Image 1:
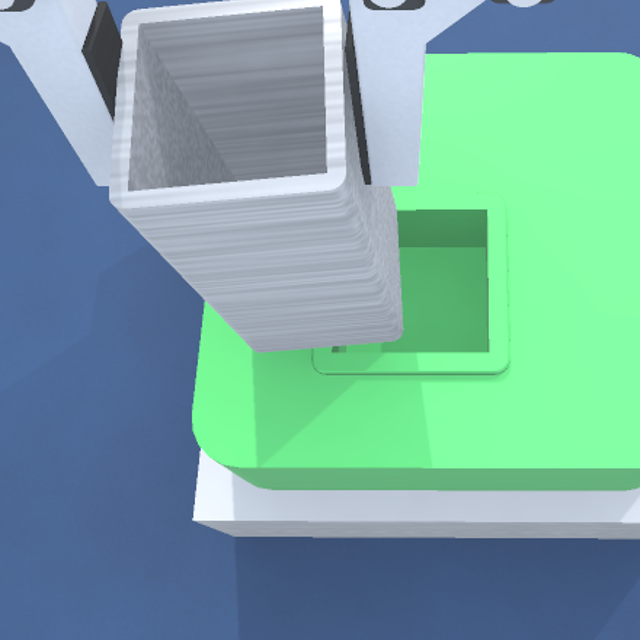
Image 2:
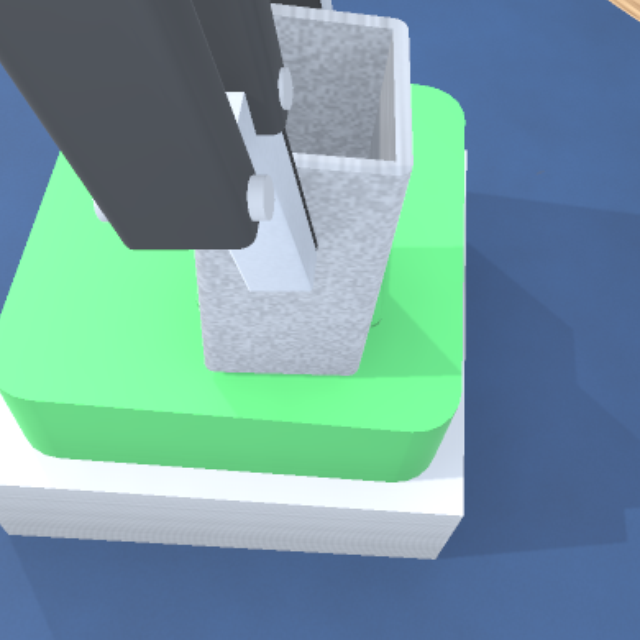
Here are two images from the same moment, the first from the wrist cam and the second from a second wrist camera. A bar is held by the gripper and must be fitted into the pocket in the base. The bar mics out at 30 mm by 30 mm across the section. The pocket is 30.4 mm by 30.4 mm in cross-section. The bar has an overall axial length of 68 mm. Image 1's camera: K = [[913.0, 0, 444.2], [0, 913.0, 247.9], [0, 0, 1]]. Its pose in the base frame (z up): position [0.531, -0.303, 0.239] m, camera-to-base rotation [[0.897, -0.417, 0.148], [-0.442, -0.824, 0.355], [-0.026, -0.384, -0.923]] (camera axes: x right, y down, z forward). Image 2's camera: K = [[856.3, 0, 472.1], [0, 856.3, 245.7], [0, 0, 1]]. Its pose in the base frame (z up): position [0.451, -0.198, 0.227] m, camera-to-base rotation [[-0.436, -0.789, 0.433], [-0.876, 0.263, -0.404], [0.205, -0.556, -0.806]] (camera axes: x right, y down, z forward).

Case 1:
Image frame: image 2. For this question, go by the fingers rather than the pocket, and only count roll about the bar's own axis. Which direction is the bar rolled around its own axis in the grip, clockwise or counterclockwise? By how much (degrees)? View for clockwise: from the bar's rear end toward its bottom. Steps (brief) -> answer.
Across its bottom, its midline runs from (210,302) to (359,309)
Square in the fingers, that would run from (211,297) to (359,314)
So it's rolled about 4° counterclockwise
Answer: 4 degrees counterclockwise

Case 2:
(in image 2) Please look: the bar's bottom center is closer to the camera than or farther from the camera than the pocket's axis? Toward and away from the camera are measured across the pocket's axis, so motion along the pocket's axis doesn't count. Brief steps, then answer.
Image 2: bottom at (286,306), pocket at (299,240)
Image 1: bottom at (324,274), pocket at (411,279)
Let g be the gap along the axis, d the offset away from image 2's camera, and s the offset to the right in image 2
s ≈ -1.8 mm
In image 2 it looks -13.7 mm out along the axis: 0.56 g + 0.83 d + 0.01 s = -13.7
In image 1 it looks -16.9 mm across the axis (right is positive): 0.99 d - 0.11 s = -16.9
Solving: g = 1.2 mm, d = -17.3 mm
Answer: Closer

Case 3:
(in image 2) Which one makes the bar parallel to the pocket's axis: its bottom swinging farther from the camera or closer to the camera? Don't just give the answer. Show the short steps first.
If it were straight, the bar would be seen about 30° from end-on
It's seen about 28° from end-on
Its rear end leans 30 - 28 = 2° closer to the camera, so its bottom points farther from the camera
Answer: Closer

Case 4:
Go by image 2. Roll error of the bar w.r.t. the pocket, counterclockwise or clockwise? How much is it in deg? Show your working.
Across its bottom, its midline runs from (210,302) to (359,309)
Matched to the pocket, that would run from (211,297) to (359,314)
So it's rolled about 4° counterclockwise
Answer: 4 degrees counterclockwise

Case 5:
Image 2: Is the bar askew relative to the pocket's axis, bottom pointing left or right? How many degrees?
1 degree left
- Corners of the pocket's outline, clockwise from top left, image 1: (339,210), (487,209), (489,352), (331,352)
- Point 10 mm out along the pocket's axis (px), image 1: (408,260)
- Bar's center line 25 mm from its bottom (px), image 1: (298,224)
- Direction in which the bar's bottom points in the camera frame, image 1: [0.06, 0.37, 0.93]
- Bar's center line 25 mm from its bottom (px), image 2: (291,242)
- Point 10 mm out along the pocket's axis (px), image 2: (301,213)
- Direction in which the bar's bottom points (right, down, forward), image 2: [-0.22, 0.52, 0.82]
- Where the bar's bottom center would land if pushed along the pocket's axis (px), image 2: (286,308)
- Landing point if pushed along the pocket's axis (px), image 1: (325,275)

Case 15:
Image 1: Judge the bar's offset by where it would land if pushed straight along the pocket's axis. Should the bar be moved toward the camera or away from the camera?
toward the camera

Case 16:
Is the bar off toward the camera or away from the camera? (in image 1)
away from the camera

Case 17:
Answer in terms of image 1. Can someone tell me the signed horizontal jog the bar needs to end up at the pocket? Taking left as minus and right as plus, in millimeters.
+16.3 mm

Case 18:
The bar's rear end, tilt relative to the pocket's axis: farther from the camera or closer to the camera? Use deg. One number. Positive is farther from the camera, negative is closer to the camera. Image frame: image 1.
0
